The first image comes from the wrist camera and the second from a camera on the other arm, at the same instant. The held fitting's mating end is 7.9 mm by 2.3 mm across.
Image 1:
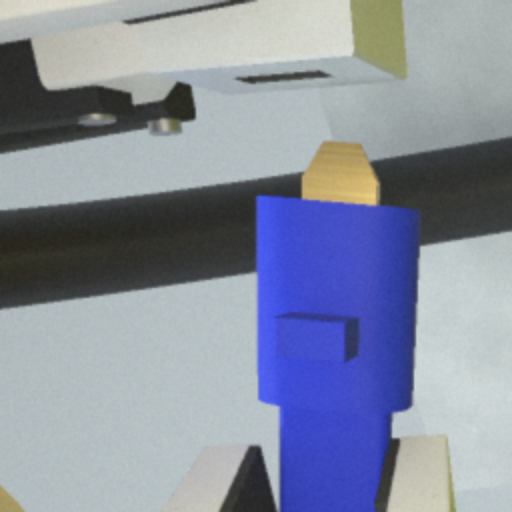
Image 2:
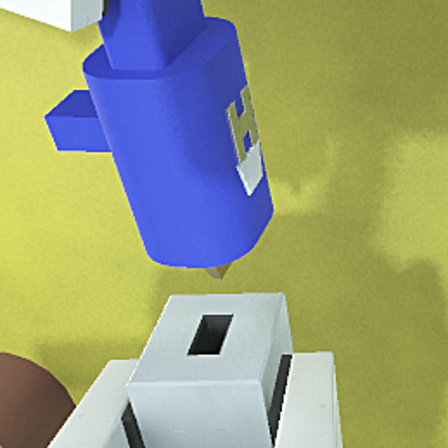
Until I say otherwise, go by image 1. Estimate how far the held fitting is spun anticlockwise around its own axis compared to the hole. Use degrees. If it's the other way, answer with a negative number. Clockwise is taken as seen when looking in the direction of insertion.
-11
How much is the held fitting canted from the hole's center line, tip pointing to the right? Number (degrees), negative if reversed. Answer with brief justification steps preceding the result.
Tip at x=342, y=142
30 mm back along its center line: x=336, y=421
If it were straight, that would be at x=368, y=421
The difference has a component of 31.7 px to the left
At about 8.72 px/mm, that's 31.7 / 8.72 = 3.6 mm
Its rear end leans asin(3.6 / 30) = 7° that way, so its tip points to the right
=> 7
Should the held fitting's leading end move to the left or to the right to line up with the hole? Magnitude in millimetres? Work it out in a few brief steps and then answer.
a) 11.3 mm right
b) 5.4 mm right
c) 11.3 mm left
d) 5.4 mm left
Tip at x=342, y=142, hole at x=283, y=77
Gap along the axis ≈ 6.4 mm
Pushed straight in, it lands at x=336, y=76
Its miss has a component of 52.5 px to the right
Scale that way ≈ 9.81 px/mm
Offset = 52.5 / 9.81 = 5.4 mm
=> d
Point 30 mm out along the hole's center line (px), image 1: x=315, y=368
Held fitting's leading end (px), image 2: x=223, y=270
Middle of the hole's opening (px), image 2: x=211, y=334
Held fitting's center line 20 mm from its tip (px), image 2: x=180, y=117
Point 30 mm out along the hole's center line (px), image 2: x=156, y=89
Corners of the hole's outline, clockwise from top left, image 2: x=205, y=316, x=230, y=315, x=217, y=353, x=190, y=353
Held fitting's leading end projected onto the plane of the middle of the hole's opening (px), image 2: x=231, y=313
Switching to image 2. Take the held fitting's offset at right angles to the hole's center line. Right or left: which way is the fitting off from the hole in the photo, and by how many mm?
Right, 3.1 mm
